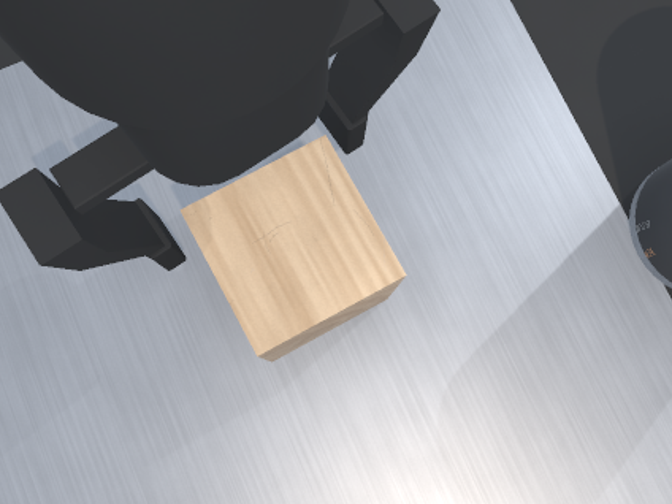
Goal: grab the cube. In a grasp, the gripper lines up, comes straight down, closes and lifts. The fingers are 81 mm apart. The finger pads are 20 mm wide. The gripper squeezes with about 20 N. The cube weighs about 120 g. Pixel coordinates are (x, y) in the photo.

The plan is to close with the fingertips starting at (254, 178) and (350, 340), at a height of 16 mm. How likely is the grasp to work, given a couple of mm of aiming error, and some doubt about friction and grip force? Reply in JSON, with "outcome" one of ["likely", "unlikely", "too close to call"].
{"outcome": "likely"}
